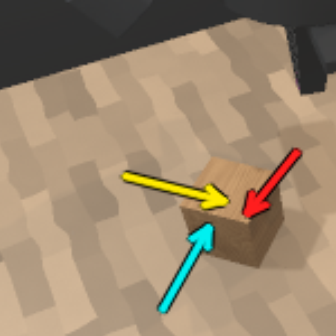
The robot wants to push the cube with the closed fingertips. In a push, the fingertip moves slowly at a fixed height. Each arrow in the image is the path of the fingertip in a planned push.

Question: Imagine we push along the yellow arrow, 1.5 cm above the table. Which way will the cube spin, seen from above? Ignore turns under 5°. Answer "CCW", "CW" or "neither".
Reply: CW
